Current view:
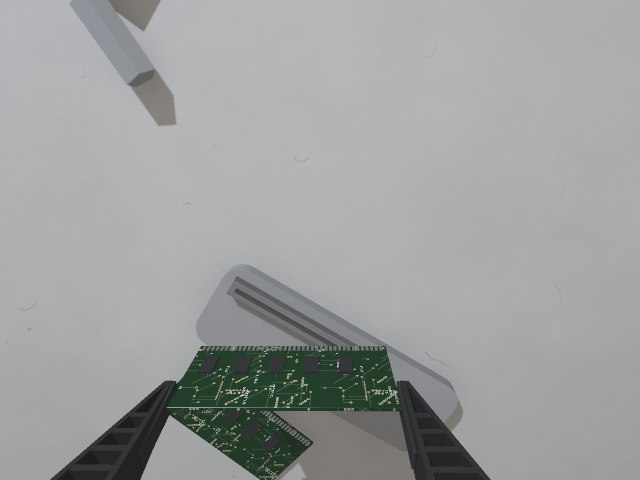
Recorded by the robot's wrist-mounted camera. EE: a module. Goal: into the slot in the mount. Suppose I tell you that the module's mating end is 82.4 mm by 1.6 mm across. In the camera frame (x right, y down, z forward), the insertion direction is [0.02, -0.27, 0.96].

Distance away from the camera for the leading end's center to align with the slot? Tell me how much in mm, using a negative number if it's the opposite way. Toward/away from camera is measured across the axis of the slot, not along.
2.7
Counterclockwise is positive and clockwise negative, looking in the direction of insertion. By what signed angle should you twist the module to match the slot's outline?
-32.6°
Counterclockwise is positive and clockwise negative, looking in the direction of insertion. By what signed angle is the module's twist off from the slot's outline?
+32.6°
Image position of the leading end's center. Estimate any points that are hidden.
(292, 347)
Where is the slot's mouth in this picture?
(308, 331)
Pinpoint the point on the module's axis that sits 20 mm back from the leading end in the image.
(288, 373)
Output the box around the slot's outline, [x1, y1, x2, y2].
[235, 288, 377, 372]
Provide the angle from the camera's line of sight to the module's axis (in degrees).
30.7
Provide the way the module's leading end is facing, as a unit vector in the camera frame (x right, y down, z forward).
[0.02, -0.27, 0.96]
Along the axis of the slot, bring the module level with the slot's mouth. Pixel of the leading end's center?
(296, 325)
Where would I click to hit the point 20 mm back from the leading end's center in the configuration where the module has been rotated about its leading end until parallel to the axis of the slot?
(288, 373)
